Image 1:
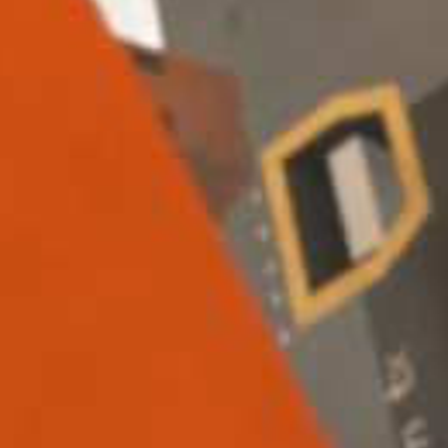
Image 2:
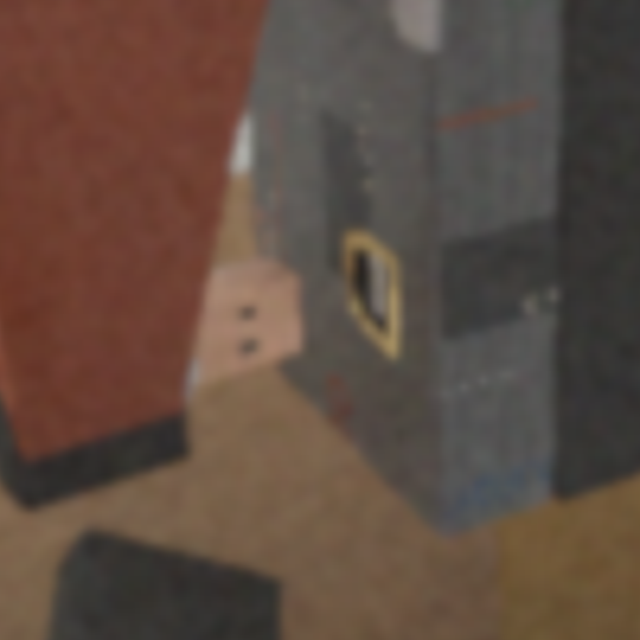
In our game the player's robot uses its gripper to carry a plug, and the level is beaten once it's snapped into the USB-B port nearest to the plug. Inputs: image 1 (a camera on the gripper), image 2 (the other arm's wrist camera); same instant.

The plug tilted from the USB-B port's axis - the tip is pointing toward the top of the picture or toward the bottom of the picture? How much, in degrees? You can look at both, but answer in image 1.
up, 4 deg
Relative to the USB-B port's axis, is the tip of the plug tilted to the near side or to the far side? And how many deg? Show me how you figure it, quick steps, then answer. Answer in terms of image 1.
If it were straight, the plug would be seen about 53° from end-on
It's seen about 58° from end-on
Its rear end leans 58 - 53 = 5° to the far side, so its tip points to the near side
=> near side, 5 deg
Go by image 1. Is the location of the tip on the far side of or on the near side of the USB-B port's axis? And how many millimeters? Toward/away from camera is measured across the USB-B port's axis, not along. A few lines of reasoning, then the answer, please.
Image 1: tip at [208, 160], USB-B port at [344, 192]
Image 2: tip at [281, 297], USB-B port at [371, 287]
Let g be the gap along the axis, d the offset away from image 1's camera, and s the offset downward in image 1
s ≈ 1.1 mm
In image 1 it looks 6.6 mm out along the axis: 0.76 g + 0.65 d = 6.6
In image 2 it looks -1.3 mm across the axis (down is positive): 0.97 d - 0.26 s = -1.3
Solving: g = 9.6 mm, d = -1.0 mm
=> near side, 1.0 mm
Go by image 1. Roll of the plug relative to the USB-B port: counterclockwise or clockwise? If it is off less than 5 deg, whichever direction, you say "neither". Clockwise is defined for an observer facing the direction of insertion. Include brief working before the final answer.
Across its tip, its midline runs from [196, 94] to [220, 229]
Matched to the USB-B port, that would run from [196, 94] to [220, 229]
So it's rolled about 0°
=> neither
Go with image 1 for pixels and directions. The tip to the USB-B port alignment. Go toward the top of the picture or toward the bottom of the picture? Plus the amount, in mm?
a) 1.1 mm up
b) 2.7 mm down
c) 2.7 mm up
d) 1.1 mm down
a
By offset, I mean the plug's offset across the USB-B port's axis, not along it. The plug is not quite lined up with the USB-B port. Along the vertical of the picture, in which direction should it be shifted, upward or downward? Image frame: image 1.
Upward
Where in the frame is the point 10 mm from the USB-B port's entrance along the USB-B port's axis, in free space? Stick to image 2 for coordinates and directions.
[278, 312]
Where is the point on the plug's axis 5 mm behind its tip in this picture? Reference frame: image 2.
[235, 312]
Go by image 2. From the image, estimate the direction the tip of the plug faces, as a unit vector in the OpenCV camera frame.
[0.82, -0.20, 0.54]
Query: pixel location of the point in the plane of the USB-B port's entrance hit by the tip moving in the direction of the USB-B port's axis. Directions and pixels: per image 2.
[370, 274]
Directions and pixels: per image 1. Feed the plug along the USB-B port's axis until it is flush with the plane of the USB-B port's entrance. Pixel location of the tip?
[350, 218]
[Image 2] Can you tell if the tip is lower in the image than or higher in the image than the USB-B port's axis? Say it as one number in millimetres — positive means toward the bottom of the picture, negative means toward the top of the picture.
-1.3
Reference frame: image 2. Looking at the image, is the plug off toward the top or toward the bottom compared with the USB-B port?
It's off toward the top of the image.
